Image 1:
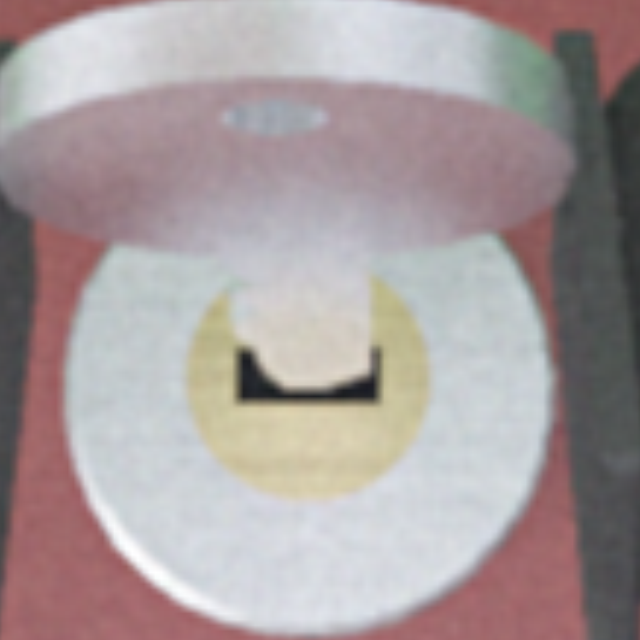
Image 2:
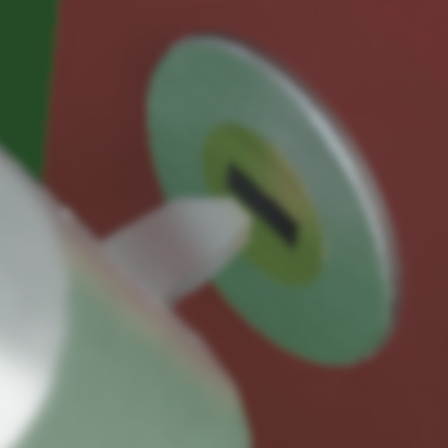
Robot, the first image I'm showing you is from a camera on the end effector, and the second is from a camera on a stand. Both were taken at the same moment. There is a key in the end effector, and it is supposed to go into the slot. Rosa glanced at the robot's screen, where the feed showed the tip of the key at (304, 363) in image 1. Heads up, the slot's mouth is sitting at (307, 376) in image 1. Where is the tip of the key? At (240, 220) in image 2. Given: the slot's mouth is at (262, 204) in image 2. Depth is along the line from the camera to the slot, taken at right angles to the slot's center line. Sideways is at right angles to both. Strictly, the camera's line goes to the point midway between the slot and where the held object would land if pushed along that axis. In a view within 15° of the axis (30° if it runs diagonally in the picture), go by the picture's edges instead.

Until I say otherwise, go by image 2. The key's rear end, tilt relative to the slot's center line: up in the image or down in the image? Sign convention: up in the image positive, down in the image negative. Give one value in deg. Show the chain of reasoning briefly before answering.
Tip at (240, 220)
10 mm back along its center line: (130, 284)
If it were straight, that would be at (130, 284)
The difference has a component of 0.3 px down in the image
At about 14.63 px/mm, that's 0.3 / 14.63 = 0.0 mm
Its rear end leans asin(0.0 / 10) = 0° that way
So: 0
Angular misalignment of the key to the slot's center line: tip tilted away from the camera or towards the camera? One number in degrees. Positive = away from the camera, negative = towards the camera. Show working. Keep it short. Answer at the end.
Tip at (240, 220)
10 mm back along its center line: (130, 284)
If it were straight, that would be at (130, 284)
The difference has a component of 0.2 px away from the camera
At about 6.72 px/mm, that's 0.2 / 6.72 = 0.0 mm
Its rear end leans asin(0.0 / 10) = 0° that way
So: 0
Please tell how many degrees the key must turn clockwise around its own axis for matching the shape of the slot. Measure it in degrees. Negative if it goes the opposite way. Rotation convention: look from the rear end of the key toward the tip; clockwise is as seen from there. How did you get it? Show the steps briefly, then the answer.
Across its tip, its midline runs from (230, 211) to (250, 229)
Matched to the slot, that would run from (230, 211) to (250, 229)
So it's rolled about 0°
So: 0
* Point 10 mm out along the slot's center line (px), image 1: (302, 324)
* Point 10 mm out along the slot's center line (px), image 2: (153, 268)
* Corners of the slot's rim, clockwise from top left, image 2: (229, 157), (300, 223), (296, 252), (225, 186)
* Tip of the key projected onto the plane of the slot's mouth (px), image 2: (263, 206)
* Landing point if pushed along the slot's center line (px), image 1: (305, 374)
